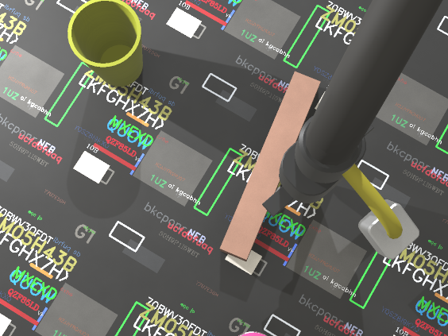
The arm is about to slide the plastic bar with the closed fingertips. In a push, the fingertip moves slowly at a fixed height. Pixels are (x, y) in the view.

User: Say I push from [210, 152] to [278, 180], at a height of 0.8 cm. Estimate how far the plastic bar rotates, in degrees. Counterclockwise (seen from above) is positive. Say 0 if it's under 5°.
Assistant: 21
